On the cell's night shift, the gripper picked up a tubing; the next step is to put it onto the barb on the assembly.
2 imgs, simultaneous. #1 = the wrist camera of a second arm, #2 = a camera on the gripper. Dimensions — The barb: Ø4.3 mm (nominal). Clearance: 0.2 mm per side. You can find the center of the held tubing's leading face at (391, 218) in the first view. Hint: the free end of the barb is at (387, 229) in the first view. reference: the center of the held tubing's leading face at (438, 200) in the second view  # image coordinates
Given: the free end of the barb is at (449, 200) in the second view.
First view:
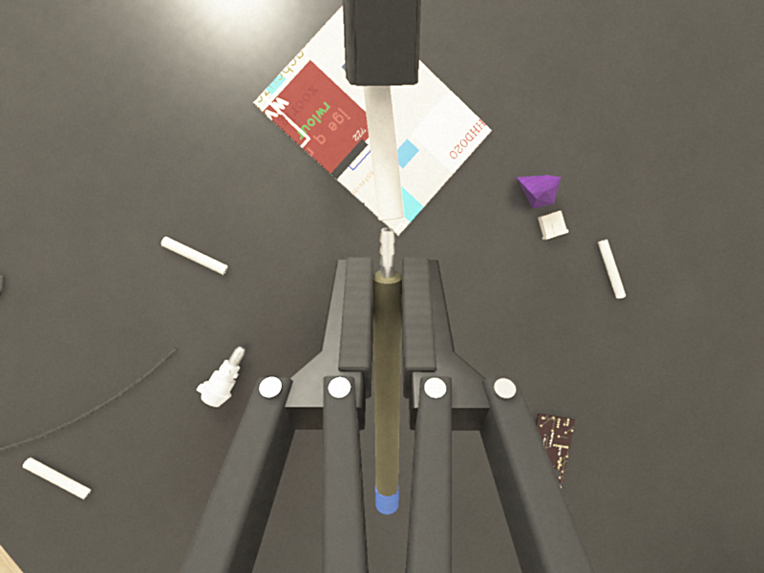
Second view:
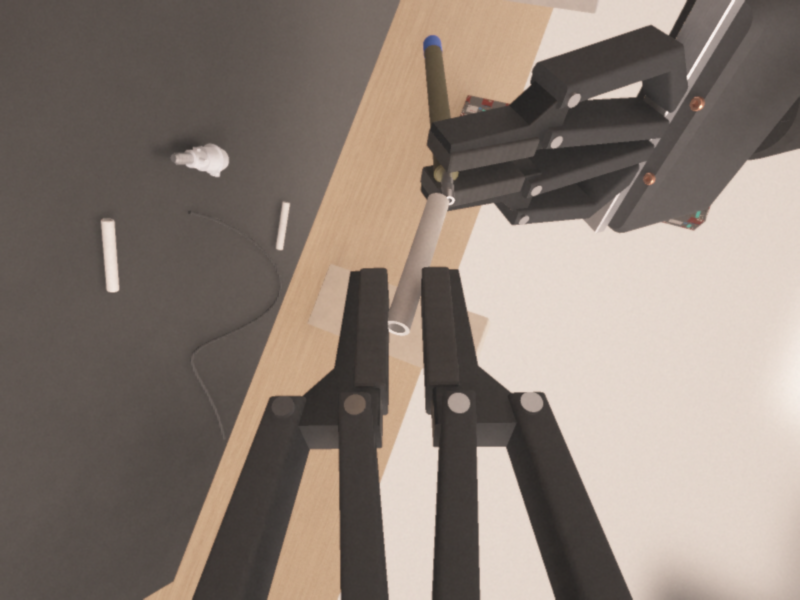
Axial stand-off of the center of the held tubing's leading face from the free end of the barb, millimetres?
2 mm
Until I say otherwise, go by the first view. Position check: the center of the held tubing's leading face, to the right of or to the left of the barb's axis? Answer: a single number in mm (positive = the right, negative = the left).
1
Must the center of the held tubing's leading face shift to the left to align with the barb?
yes
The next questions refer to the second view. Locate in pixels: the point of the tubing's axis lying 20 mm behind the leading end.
(422, 248)
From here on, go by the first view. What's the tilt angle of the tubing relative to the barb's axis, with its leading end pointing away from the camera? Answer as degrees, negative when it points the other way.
-16
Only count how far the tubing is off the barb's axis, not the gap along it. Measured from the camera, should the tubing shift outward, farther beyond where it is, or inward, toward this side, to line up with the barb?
Inward
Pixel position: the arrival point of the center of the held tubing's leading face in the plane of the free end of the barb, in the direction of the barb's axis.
(391, 225)
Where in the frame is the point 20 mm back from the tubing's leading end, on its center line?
(382, 142)
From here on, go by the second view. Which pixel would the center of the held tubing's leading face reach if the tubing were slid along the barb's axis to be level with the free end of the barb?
(438, 197)
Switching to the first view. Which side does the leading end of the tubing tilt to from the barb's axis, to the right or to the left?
right
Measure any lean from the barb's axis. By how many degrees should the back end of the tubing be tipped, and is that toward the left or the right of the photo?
7°, toward the right.
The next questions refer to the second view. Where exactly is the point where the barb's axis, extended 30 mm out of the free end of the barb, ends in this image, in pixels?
(456, 270)
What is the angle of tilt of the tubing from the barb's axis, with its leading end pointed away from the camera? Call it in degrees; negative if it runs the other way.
-3
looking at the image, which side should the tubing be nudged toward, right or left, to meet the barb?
right
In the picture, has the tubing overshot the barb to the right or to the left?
It has overshot to the left.
